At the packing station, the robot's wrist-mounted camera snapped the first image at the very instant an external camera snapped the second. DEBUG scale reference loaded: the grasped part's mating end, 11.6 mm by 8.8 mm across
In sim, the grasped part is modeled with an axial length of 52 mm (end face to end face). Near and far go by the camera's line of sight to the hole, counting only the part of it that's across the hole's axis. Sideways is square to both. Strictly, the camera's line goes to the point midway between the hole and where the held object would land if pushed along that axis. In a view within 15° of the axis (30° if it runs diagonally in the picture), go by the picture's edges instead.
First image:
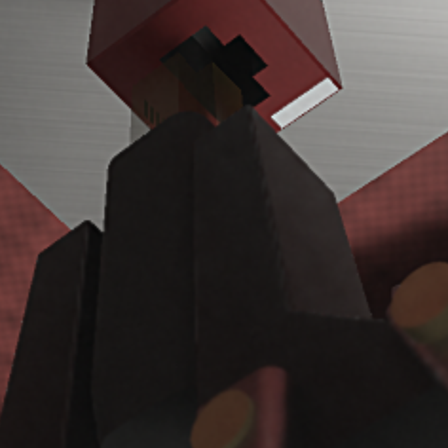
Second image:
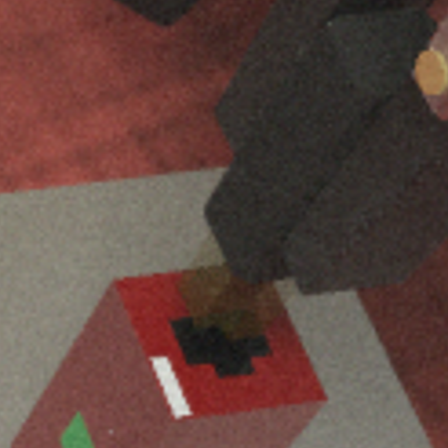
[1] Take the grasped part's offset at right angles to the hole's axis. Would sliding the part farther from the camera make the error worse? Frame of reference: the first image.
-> Yes
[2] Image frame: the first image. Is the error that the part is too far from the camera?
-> Yes
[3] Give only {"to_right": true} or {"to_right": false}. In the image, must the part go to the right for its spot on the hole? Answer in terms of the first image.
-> {"to_right": true}
